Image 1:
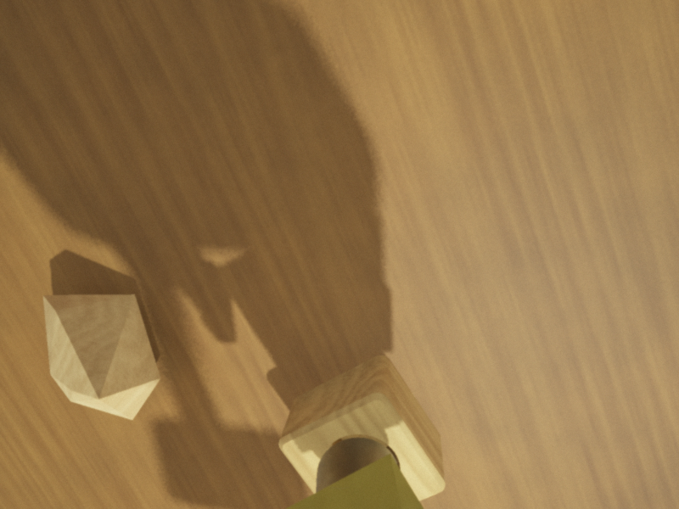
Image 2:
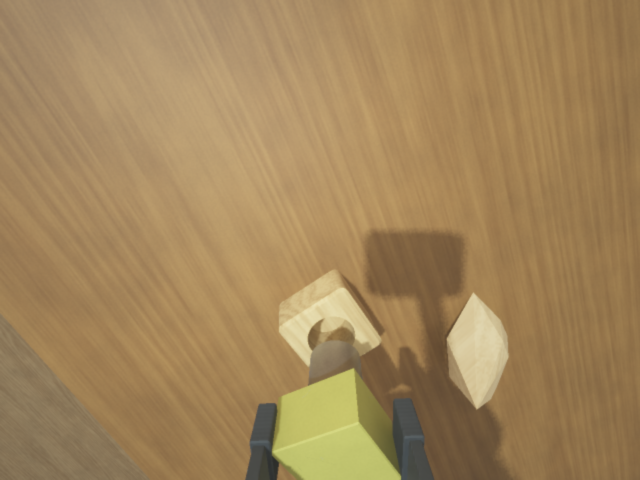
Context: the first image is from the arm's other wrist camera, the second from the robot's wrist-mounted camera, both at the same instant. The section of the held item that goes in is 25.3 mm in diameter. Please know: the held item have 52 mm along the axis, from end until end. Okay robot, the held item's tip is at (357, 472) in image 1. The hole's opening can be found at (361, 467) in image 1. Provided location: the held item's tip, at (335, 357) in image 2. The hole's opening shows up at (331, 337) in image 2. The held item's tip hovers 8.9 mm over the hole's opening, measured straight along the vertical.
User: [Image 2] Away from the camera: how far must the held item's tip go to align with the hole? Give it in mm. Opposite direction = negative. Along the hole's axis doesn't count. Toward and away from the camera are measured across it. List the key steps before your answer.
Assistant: Image 2: leading end at (335, 357), hole at (331, 337)
Image 1: leading end at (357, 472), hole at (361, 467)
Let g be the gap along the axis, d the offset away from image 2's camera, and s the offset to the right in image 2
s ≈ -0.7 mm
In image 2 it looks 9.7 mm out along the axis: 0.59 g + 0.81 d = 9.7
In image 1 it looks 1.6 mm out along the axis: 0.65 g - 0.73 d + 0.23 s = 1.6
Solving: g = 8.9 mm, d = 5.5 mm
So: -5.5
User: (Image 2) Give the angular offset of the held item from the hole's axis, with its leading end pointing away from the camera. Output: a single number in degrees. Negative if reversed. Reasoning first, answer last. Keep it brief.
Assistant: Leading end at (335, 357)
50 mm back along its center line: (337, 461)
If it were straight, that would be at (356, 448)
The difference has a component of 9.7 px away from the camera
At about 2.02 px/mm, that's 9.7 / 2.02 = 4.8 mm
Its rear end leans asin(4.8 / 50) = 6° that way, so its leading end points towards the camera
So: -6
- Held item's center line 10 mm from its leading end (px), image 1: (359, 492)
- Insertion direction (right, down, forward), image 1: [0.12, -0.31, 0.94]
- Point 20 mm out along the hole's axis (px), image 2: (337, 363)
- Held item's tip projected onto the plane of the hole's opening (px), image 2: (332, 346)
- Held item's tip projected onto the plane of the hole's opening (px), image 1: (359, 453)
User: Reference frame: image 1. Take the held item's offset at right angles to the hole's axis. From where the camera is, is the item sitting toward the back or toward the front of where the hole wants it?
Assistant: front
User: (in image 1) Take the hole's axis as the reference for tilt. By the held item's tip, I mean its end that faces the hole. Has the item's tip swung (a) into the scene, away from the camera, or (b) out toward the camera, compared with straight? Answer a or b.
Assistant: a
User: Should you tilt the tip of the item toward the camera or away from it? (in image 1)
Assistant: toward
